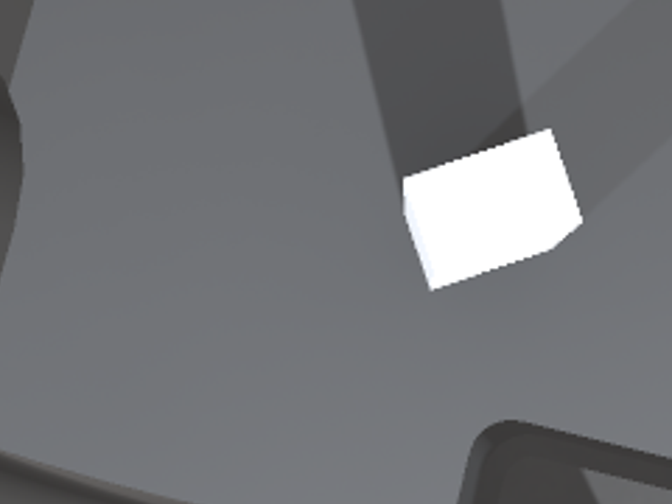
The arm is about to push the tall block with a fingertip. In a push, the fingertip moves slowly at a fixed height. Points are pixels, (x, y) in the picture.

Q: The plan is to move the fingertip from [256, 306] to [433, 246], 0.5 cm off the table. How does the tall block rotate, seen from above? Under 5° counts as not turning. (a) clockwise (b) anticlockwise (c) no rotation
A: c
